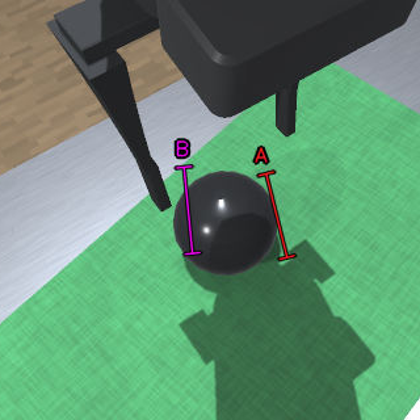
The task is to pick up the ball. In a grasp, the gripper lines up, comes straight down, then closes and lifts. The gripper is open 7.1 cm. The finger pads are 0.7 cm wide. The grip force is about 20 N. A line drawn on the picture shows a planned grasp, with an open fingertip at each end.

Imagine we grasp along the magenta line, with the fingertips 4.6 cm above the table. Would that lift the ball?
No.
